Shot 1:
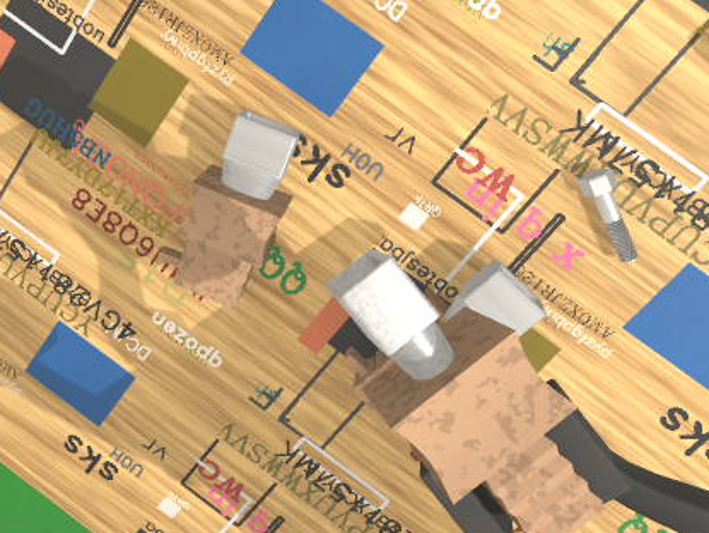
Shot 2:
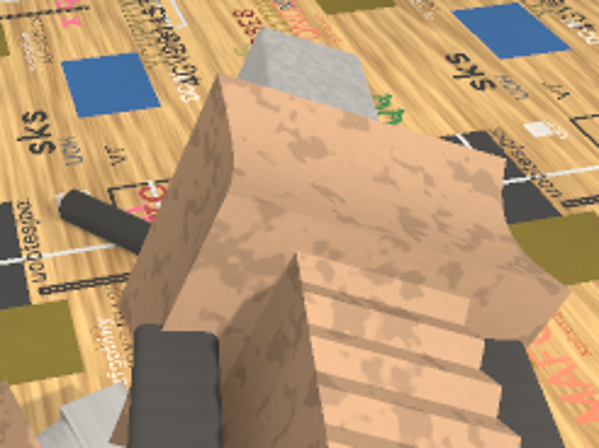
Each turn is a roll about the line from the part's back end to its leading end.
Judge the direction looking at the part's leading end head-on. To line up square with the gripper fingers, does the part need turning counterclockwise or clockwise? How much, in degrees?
Clockwise, 18°

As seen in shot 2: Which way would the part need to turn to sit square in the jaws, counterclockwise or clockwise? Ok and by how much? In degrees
Counterclockwise, 18°

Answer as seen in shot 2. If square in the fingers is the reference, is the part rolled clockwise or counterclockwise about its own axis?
Clockwise
